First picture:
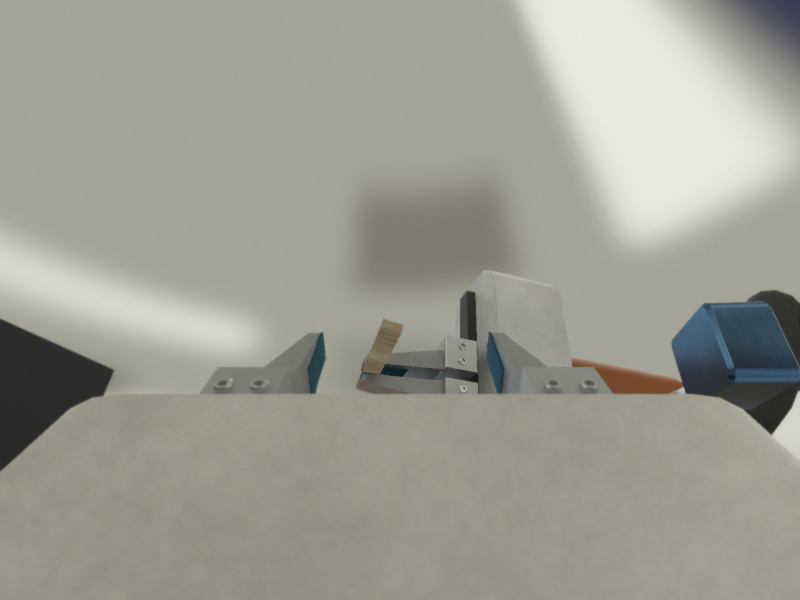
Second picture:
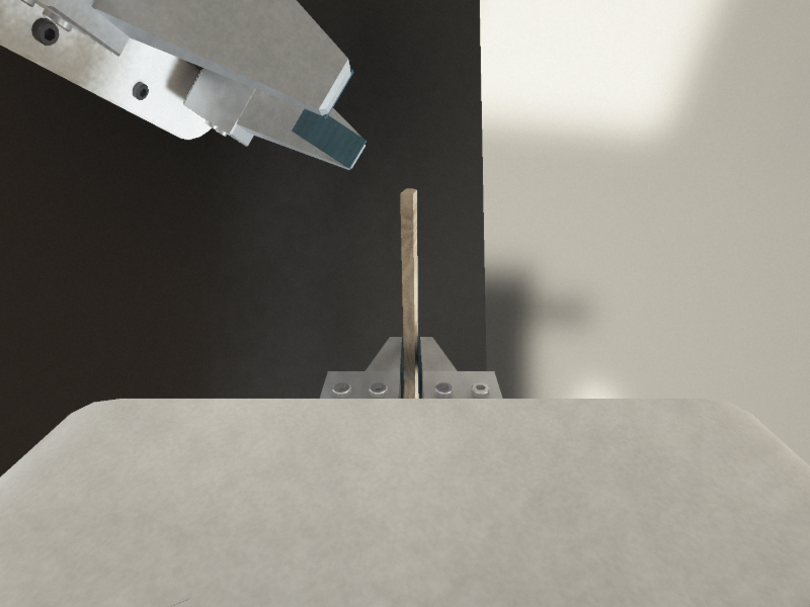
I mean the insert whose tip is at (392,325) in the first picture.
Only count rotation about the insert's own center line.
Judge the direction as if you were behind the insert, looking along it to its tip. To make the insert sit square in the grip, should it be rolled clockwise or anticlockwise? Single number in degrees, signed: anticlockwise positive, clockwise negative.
-8

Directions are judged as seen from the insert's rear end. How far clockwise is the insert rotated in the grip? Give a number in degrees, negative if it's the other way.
-8

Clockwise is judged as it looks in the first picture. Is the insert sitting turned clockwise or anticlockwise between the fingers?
clockwise

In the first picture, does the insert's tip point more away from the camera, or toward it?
toward
